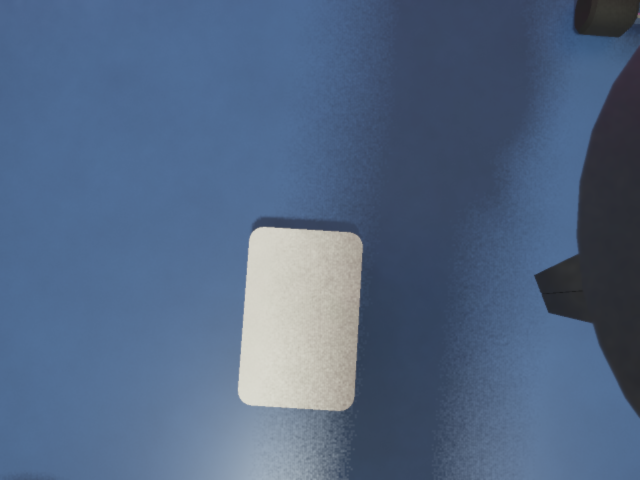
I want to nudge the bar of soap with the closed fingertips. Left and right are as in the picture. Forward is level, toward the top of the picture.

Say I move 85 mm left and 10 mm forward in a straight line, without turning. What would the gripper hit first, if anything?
Nothing
